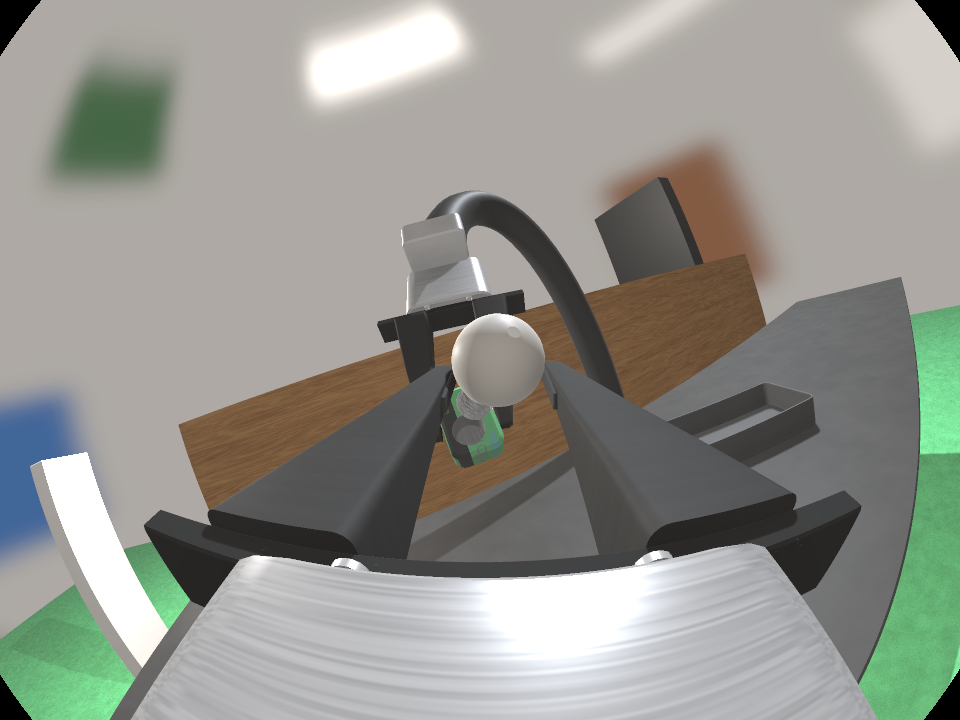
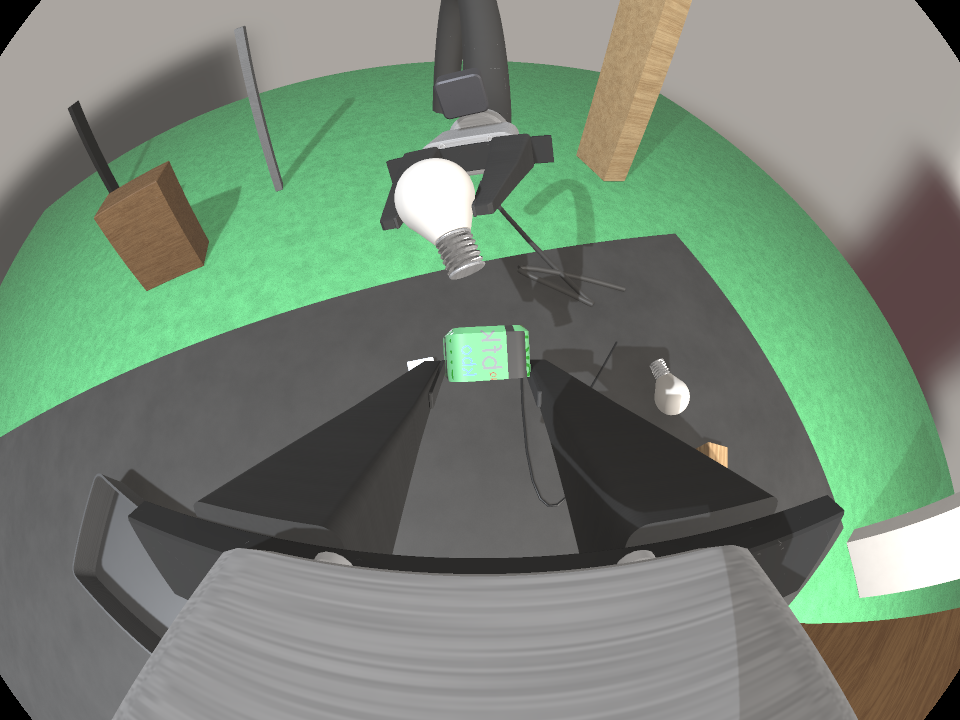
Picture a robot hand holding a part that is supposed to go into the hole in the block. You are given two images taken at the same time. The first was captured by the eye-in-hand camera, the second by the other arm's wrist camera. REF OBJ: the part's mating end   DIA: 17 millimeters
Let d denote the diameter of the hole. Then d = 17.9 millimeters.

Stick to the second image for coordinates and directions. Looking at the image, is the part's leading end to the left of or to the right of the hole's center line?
left
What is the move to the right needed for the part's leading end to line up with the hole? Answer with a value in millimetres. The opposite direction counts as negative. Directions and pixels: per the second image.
5.0
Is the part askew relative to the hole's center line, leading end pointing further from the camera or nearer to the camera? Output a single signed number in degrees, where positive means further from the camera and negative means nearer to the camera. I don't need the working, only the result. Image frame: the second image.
-1
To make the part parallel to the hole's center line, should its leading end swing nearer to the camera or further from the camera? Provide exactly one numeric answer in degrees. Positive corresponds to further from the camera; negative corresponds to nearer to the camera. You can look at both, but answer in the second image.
1
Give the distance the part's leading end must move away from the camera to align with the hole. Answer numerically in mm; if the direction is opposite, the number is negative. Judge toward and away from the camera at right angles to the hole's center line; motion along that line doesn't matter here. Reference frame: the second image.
2.2
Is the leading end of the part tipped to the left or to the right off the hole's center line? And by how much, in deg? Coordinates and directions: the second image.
20° right
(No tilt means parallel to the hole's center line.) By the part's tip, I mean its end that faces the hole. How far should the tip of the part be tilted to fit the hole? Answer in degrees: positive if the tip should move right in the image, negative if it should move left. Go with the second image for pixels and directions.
-20°
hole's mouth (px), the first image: (468, 429)
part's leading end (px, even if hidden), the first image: (473, 404)
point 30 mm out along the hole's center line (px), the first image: (462, 406)
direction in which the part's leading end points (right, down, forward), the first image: [-0.27, 0.54, 0.80]
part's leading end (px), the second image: (467, 271)
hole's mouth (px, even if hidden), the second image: (483, 330)
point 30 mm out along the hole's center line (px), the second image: (479, 260)
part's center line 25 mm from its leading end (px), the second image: (445, 221)
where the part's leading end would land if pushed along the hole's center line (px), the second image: (471, 330)
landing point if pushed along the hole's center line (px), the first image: (476, 423)
